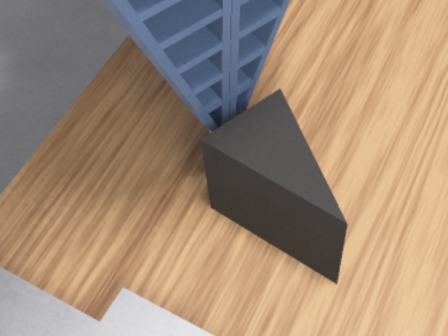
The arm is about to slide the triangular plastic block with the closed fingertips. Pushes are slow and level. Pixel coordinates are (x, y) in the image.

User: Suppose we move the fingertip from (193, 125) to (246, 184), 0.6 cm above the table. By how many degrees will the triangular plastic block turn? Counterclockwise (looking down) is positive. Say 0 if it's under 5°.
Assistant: 0
